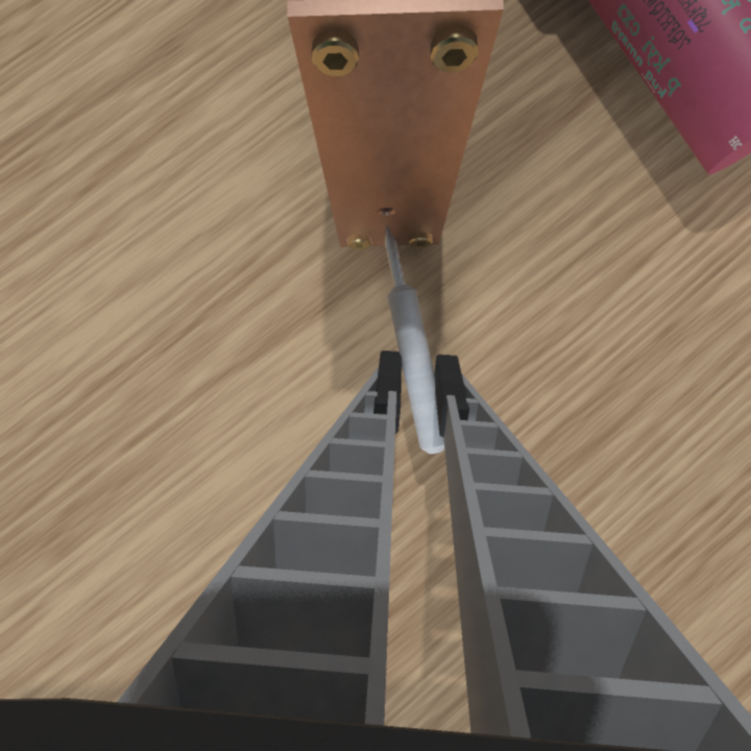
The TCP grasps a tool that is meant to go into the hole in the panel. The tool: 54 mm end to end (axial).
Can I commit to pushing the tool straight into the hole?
Not yet. Swing the tool's tail end 10.7° left and 8.5° closer to the camera, pivoting on its leading end. Shift the tool 1 mm farther from the camera. Then guide it straight in.
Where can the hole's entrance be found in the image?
(386, 211)
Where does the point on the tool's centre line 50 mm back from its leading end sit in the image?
(432, 434)
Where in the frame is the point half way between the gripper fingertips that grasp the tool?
(418, 366)
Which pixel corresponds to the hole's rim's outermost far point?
(386, 214)
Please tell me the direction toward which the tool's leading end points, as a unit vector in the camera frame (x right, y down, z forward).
[-0.21, -0.98, -0.01]
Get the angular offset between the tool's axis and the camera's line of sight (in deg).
74.9°
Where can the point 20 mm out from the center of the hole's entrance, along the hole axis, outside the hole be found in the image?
(388, 294)
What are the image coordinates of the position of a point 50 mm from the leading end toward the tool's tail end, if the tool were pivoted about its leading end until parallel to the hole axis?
(392, 442)
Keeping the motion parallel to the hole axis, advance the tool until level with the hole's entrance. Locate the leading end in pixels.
(386, 210)
